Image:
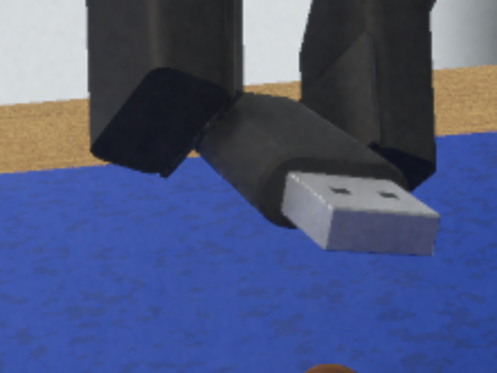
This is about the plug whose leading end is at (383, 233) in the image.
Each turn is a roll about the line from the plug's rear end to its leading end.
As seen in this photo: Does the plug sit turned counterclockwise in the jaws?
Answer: yes

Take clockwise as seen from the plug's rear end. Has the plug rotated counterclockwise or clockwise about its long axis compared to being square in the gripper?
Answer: clockwise
